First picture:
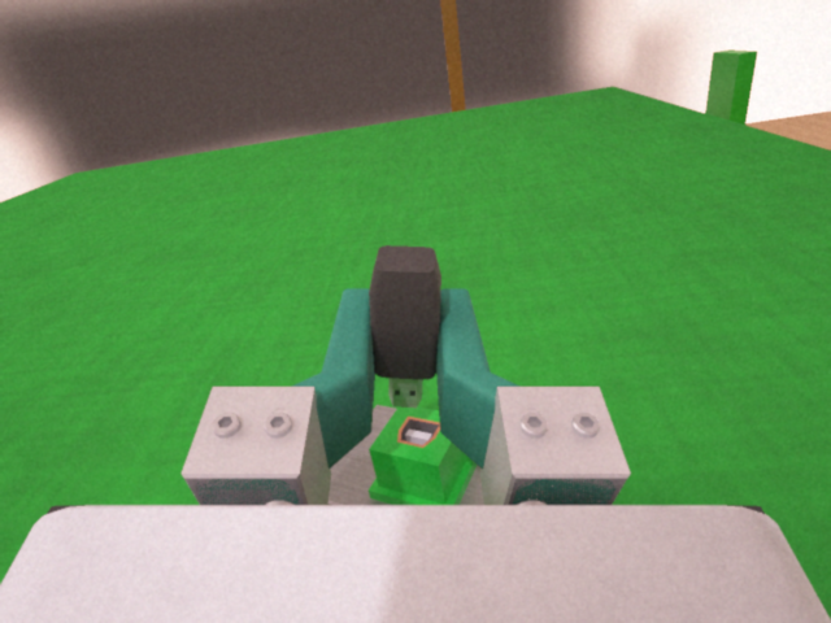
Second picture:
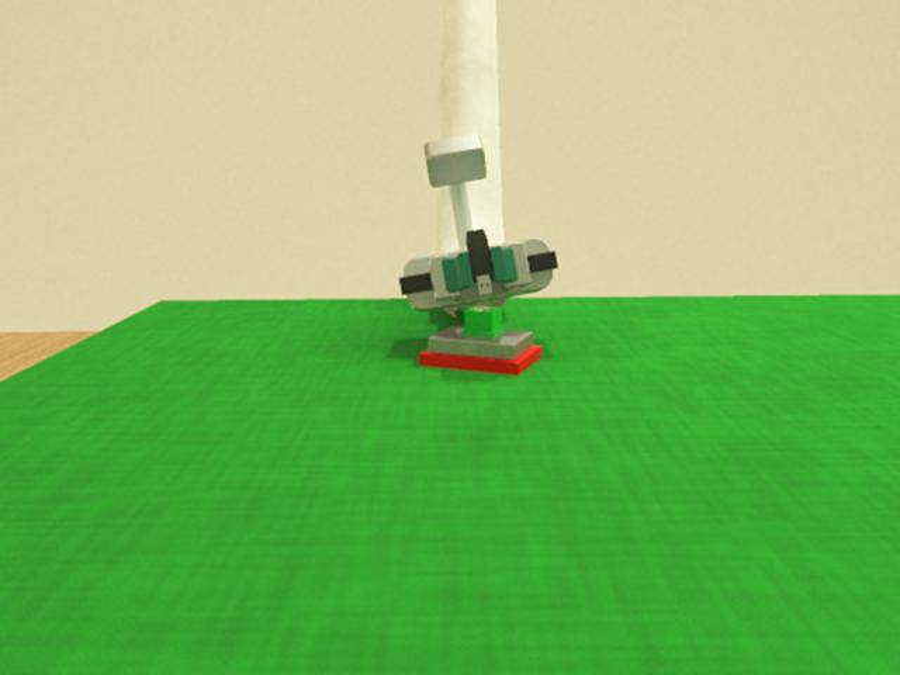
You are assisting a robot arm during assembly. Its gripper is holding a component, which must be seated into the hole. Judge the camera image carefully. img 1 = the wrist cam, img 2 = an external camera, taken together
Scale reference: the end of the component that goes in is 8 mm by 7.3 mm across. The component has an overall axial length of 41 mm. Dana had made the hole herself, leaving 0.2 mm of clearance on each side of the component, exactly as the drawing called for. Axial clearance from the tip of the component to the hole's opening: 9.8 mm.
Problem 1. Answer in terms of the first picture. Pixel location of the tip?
(405, 395)

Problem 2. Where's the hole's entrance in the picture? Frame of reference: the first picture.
(418, 432)

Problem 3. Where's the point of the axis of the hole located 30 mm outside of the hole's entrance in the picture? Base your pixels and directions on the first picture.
(398, 329)

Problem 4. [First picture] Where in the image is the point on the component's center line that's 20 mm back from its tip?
(405, 337)

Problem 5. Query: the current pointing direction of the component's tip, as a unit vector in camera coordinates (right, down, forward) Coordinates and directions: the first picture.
[0.00, 0.73, 0.68]

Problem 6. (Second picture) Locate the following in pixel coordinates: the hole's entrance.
(483, 308)

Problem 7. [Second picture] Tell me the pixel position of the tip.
(486, 294)

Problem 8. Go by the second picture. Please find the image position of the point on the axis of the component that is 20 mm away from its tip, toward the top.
(480, 263)

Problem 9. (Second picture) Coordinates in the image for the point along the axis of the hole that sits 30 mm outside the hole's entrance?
(483, 262)

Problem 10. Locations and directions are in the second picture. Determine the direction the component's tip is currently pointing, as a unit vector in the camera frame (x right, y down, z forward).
[0.17, 0.99, 0.00]

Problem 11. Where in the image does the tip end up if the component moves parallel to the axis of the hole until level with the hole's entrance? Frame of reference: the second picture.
(486, 309)

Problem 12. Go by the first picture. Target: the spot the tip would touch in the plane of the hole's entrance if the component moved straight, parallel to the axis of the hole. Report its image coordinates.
(411, 426)

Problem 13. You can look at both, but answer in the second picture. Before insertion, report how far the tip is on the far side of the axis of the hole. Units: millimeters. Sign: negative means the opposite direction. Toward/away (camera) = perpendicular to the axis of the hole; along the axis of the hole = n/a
-2.2

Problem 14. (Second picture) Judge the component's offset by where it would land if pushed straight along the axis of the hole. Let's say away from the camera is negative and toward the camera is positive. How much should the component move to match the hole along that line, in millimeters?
-2.2 mm

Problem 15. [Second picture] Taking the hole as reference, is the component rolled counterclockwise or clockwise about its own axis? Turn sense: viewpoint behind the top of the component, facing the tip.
Counterclockwise

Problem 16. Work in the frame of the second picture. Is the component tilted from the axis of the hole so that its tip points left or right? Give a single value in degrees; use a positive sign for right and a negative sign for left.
10

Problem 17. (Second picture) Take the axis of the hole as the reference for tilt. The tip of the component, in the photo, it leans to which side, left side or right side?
right

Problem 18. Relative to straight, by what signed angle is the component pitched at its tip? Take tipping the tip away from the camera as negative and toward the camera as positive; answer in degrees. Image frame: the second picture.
+13°

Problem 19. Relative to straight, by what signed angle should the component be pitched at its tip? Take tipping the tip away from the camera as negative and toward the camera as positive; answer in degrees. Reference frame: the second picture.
-13°
